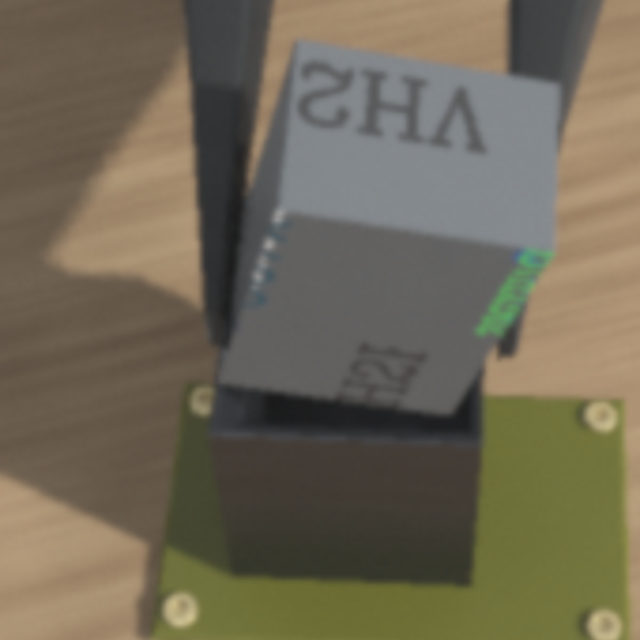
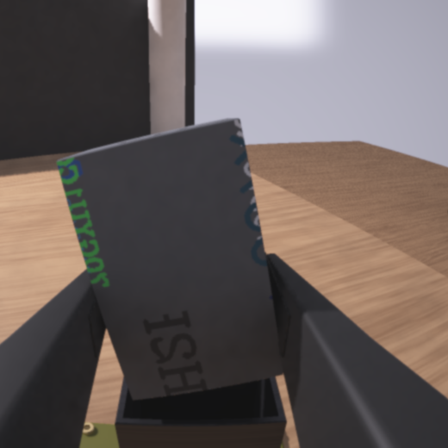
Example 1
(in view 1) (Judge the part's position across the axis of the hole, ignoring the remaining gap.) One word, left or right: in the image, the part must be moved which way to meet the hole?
right

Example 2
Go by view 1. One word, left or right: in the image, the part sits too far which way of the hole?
left

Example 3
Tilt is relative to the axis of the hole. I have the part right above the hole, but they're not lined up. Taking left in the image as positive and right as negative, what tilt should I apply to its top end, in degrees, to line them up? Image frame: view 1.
11.6°

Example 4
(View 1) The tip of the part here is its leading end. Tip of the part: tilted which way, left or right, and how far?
11.6° to the left

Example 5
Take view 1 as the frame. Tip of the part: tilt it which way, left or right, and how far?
11.6° to the right

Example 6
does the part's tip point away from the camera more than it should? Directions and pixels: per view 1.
yes
